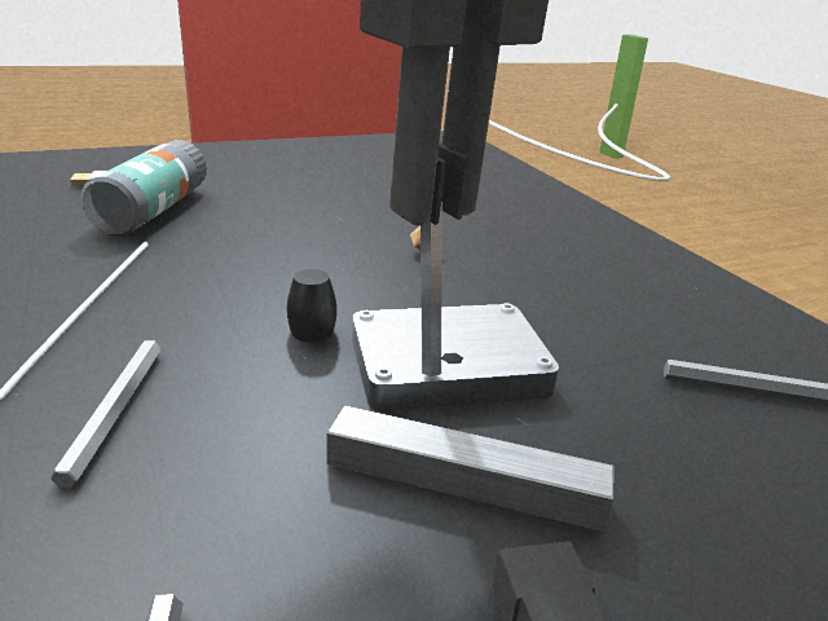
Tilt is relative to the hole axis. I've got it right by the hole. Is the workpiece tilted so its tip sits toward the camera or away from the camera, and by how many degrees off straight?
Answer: Tip toward the camera, 5°
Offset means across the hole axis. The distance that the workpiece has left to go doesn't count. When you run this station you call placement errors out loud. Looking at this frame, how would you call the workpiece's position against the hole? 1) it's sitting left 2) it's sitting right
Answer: 1
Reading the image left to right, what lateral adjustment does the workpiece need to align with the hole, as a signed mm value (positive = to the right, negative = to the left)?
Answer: +7.2 mm
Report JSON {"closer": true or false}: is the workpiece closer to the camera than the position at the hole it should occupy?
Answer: {"closer": true}
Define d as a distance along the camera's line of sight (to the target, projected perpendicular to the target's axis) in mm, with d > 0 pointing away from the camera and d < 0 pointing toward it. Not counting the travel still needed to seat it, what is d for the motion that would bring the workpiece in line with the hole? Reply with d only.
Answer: 13.9
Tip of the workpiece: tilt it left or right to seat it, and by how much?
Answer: Left by 5°
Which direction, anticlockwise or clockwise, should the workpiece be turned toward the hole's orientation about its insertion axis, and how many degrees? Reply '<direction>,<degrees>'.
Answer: clockwise,14
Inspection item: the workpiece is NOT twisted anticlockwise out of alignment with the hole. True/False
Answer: False
